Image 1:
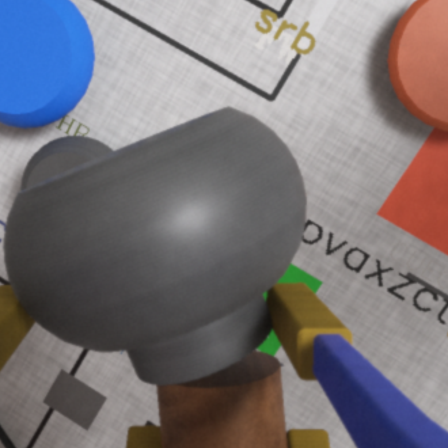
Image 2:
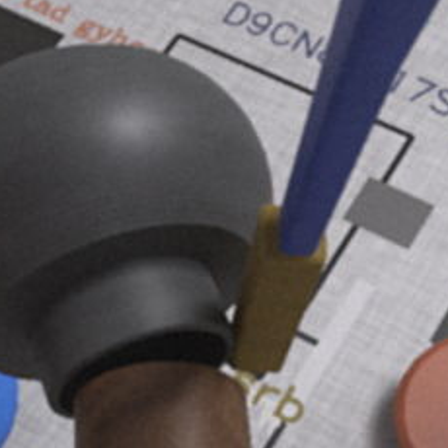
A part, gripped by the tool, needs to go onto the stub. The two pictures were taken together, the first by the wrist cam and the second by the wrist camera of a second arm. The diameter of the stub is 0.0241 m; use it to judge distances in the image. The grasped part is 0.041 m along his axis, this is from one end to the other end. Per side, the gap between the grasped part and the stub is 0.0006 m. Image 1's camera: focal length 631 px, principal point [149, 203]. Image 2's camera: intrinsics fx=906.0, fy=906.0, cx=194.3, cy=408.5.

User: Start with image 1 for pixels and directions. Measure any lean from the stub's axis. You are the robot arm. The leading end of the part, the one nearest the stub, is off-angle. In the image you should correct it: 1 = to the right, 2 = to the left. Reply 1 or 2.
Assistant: 2
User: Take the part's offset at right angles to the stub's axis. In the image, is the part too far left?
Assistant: Yes
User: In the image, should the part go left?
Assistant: No
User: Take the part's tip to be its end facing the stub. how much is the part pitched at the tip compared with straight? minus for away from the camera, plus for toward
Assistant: -6°
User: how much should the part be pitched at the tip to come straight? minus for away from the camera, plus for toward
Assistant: +6°
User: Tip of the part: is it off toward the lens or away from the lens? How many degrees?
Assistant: Away from the lens, 6°
